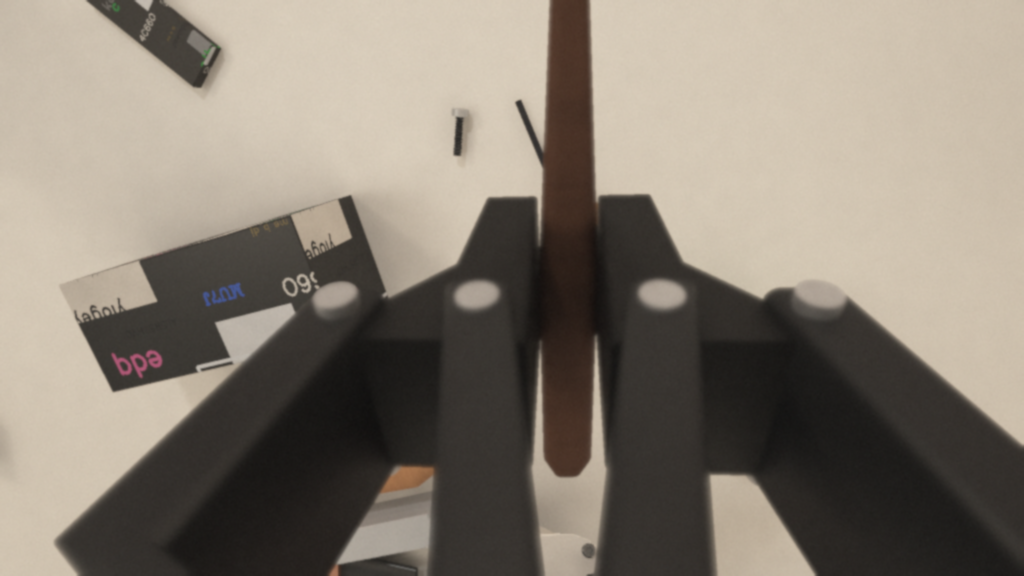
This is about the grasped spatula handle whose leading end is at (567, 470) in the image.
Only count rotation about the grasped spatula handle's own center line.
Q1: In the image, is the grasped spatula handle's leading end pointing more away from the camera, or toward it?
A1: Away

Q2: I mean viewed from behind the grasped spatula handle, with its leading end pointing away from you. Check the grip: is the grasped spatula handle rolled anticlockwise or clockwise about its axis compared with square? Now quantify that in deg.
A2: Anticlockwise, 5 degrees

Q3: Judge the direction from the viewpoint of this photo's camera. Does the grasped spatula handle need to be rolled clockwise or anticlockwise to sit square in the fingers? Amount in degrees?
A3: Clockwise, 5 degrees
